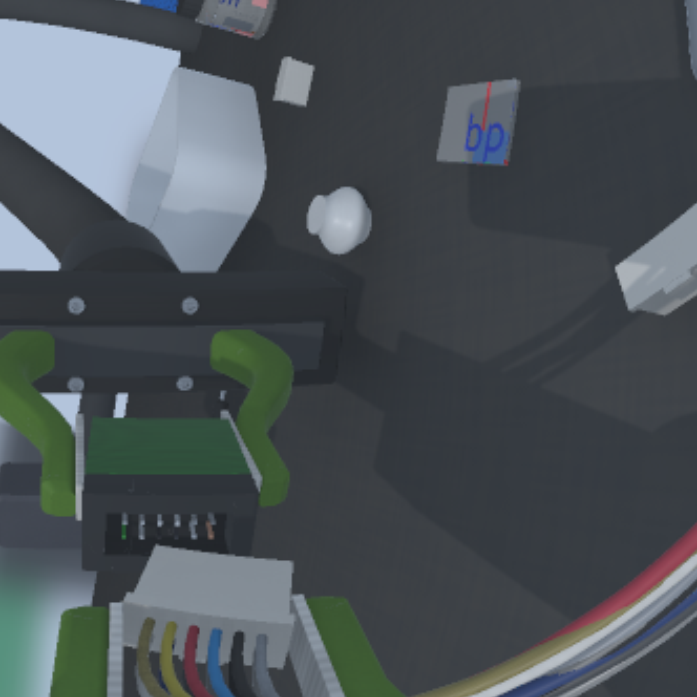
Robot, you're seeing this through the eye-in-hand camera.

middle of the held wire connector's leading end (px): (221, 574)
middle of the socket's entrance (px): (168, 535)
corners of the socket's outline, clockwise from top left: (105, 513), (234, 512), (229, 554), (104, 554)
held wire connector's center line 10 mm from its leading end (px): (210, 615)
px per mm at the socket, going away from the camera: 4.6
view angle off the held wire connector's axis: 39°
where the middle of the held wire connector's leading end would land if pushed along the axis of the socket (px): (212, 536)
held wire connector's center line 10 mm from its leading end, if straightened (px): (231, 616)

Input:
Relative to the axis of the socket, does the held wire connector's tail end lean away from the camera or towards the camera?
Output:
towards

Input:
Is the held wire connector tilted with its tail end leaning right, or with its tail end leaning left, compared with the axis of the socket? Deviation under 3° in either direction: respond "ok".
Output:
left

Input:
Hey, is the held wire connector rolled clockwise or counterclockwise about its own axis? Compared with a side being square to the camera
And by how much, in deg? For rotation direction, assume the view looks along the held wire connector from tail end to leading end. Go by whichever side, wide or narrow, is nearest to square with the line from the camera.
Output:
counterclockwise, 5°

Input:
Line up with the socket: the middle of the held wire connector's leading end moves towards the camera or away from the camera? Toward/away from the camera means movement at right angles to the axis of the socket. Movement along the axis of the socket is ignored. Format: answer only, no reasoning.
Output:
towards

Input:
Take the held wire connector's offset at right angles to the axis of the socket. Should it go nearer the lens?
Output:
Yes
